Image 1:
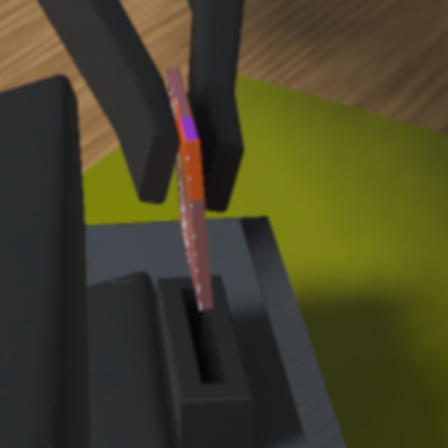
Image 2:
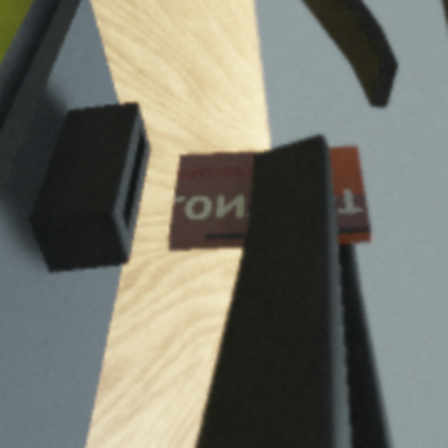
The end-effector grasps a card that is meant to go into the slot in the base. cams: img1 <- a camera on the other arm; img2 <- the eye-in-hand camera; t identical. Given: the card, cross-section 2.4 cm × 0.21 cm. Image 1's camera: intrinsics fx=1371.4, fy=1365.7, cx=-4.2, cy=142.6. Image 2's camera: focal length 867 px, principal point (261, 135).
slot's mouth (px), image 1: (202, 333)
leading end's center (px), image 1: (196, 267)
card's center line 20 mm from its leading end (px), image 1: (187, 167)
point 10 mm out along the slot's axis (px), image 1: (203, 284)
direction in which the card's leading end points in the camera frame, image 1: [0.14, 0.86, 0.50]
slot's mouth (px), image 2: (134, 176)
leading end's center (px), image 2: (174, 199)
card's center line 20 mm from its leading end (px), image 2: (292, 194)
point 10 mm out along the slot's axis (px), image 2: (190, 170)
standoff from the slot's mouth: 8 mm
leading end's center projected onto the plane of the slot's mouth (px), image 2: (128, 204)
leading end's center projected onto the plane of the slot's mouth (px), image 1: (195, 304)
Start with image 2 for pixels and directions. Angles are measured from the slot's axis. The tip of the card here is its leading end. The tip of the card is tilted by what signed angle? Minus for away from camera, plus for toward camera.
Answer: +3°
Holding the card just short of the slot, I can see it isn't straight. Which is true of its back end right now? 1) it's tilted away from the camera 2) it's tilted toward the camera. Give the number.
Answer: 1
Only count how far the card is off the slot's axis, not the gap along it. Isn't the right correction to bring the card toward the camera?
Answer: No
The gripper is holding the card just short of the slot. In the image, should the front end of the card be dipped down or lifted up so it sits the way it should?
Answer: down
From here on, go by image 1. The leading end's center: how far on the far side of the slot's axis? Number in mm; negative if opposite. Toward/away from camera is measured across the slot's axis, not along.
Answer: 8
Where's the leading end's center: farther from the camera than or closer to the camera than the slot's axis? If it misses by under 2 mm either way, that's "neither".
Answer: farther
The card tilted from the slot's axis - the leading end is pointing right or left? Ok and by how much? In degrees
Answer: 5 degrees right
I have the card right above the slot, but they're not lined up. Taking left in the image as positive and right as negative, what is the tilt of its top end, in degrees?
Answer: 5°
